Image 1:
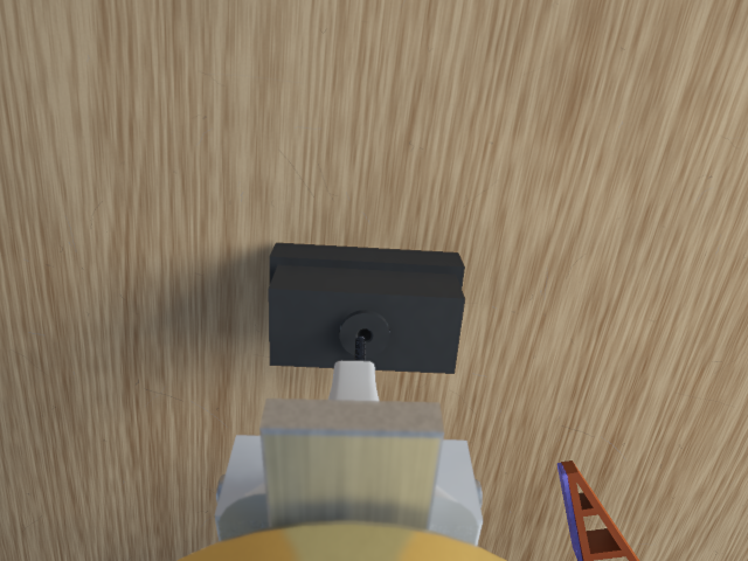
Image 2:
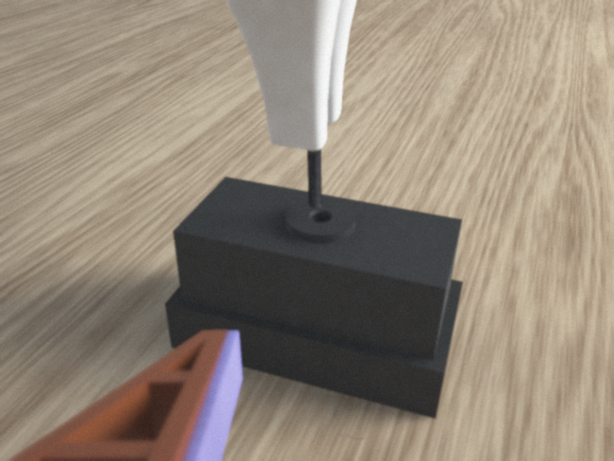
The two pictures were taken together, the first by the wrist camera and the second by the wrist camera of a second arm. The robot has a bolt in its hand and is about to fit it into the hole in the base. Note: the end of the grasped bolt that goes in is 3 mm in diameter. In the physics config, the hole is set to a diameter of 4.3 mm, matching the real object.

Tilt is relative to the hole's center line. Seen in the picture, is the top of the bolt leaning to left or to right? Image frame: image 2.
left

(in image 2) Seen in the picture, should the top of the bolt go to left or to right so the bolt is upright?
right

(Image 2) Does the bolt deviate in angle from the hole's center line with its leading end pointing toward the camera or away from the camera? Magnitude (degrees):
away, 8 deg
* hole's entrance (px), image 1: (364, 335)
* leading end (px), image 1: (360, 340)
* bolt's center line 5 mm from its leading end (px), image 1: (360, 350)
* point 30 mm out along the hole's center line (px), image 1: (364, 393)
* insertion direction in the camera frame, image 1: [-0.01, -0.39, 0.92]
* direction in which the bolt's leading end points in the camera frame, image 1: [-0.01, -0.52, 0.85]
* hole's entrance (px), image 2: (320, 215)
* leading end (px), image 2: (315, 204)
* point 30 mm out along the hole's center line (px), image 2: (325, 83)
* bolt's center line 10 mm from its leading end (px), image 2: (314, 166)
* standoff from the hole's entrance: 3 mm
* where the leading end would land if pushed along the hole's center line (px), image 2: (314, 215)
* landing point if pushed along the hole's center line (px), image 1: (360, 335)
